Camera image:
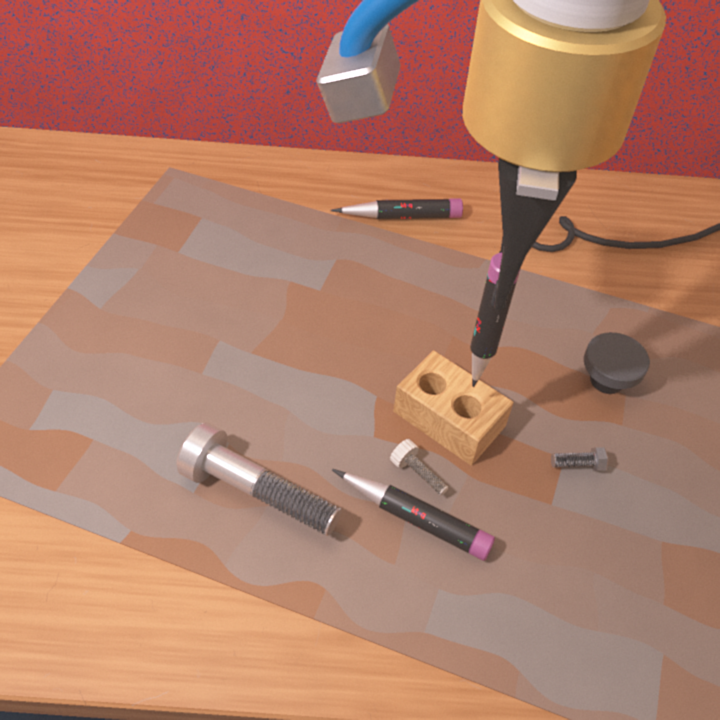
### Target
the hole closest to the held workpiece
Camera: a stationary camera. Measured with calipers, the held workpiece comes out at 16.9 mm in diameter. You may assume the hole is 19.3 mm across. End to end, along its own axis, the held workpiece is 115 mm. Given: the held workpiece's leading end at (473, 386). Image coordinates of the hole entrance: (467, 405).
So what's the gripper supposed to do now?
It's lined up and straight, so guide it straight in.
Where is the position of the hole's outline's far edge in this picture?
(470, 394)
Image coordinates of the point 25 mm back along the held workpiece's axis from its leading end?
(479, 363)
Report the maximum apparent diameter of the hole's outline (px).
29
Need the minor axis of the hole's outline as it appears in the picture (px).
23
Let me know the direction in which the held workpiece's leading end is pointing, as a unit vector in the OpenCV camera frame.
[-0.05, 0.62, 0.78]
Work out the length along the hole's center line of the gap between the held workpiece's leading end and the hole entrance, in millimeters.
21.9
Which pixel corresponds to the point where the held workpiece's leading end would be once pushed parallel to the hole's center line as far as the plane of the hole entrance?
(468, 405)
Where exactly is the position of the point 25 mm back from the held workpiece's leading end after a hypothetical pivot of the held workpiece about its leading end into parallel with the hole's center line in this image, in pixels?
(479, 363)
